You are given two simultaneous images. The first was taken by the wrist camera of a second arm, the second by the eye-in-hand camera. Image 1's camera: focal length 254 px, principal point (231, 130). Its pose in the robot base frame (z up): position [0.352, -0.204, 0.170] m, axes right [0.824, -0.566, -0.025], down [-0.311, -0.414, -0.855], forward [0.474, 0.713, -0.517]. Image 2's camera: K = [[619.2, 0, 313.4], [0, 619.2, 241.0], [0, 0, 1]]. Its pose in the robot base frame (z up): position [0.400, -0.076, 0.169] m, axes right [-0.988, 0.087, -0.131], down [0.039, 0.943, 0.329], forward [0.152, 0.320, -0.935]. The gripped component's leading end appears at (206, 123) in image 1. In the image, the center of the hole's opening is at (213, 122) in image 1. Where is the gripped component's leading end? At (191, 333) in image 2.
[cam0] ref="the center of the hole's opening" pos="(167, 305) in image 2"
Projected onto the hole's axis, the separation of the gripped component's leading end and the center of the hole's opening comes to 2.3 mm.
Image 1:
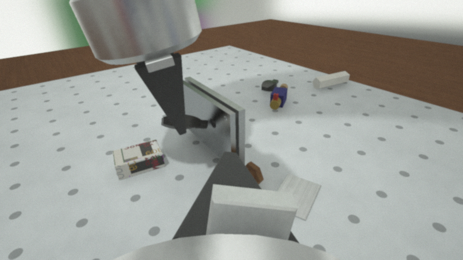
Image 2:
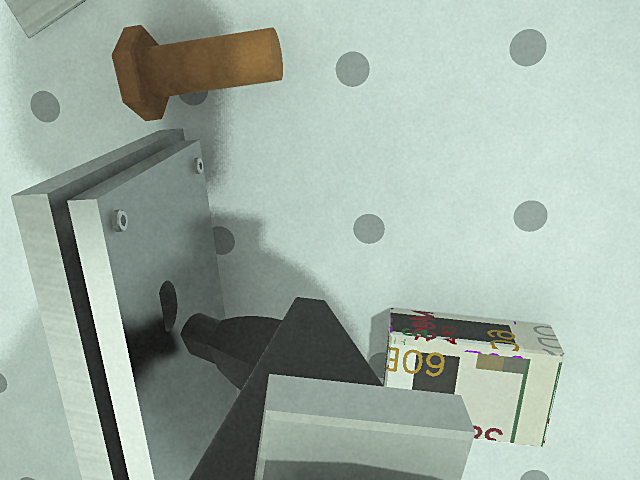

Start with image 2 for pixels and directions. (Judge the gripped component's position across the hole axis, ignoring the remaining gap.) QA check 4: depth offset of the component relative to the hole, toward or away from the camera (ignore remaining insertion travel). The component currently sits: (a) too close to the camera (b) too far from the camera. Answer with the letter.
b

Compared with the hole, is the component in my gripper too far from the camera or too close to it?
It's too far from the camera.

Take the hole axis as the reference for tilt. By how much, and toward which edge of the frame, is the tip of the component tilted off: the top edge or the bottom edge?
19° toward the top edge

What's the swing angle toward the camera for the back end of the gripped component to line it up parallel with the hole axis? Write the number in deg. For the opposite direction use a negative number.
-9

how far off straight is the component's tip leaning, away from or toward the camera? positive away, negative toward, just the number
+9°

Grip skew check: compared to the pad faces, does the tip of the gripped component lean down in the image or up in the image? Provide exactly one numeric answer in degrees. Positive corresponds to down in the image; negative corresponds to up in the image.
0

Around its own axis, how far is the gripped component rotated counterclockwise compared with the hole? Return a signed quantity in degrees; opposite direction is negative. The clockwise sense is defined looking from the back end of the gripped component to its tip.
+31

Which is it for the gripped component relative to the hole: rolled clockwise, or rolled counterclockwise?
Counterclockwise
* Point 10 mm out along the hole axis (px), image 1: (203, 125)
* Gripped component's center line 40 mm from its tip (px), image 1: (163, 121)
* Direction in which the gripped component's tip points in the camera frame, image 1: [0.91, 0.04, 0.42]
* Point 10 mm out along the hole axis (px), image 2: (213, 304)
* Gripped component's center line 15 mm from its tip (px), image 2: (249, 356)
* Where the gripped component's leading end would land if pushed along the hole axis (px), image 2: (181, 333)
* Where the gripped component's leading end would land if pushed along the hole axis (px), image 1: (208, 122)

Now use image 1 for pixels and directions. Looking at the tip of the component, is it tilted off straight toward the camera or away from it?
Toward

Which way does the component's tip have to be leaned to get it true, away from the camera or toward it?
Away
